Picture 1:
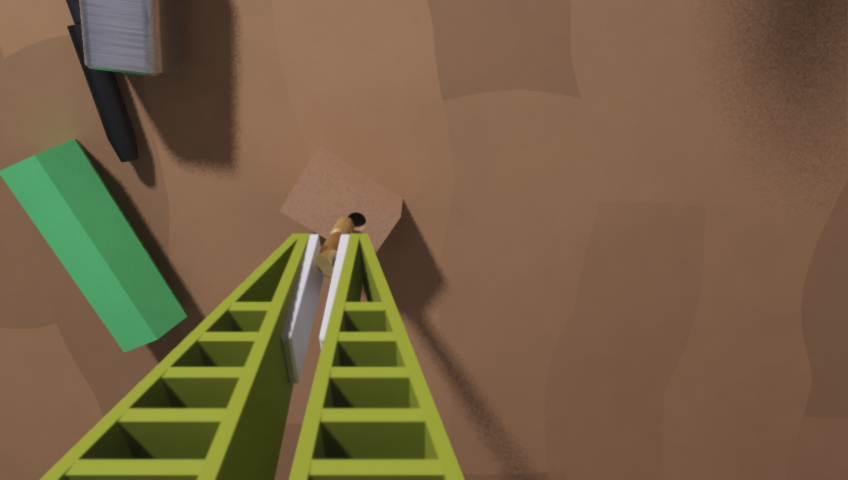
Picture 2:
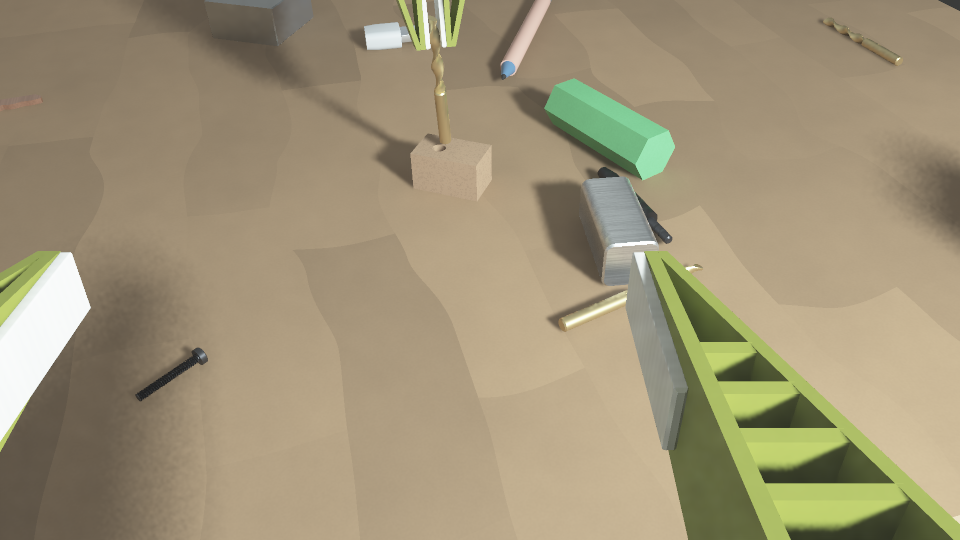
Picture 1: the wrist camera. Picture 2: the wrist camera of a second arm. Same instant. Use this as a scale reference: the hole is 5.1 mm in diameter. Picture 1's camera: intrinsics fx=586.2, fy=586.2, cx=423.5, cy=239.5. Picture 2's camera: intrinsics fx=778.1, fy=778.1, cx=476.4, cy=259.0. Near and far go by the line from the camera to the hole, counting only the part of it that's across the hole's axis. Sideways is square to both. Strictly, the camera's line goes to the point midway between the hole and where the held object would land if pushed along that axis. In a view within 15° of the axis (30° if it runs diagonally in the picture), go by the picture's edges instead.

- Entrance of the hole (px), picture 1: (356, 221)
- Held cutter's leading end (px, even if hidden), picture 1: (345, 225)
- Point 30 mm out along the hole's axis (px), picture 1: (342, 265)
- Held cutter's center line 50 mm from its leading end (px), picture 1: (330, 257)
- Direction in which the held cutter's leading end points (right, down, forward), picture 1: [-0.07, -0.15, 0.99]
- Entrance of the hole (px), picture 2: (439, 147)
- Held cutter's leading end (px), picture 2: (445, 140)
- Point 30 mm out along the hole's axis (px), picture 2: (435, 80)
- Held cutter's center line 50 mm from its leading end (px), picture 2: (434, 39)
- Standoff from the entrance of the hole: 2.9 mm
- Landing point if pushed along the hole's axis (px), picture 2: (445, 147)
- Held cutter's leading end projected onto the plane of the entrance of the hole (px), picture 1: (346, 221)

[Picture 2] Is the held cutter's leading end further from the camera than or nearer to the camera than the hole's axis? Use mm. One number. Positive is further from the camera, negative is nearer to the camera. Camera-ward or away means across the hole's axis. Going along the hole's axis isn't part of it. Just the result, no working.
+0.4

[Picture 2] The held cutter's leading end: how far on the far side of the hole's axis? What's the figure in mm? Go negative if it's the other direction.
+0.4

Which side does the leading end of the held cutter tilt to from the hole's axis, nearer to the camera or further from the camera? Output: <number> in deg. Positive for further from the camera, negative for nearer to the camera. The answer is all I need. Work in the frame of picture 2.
+14

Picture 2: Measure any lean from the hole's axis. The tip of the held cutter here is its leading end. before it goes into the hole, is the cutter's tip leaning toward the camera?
no

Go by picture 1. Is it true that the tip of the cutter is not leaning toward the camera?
Yes
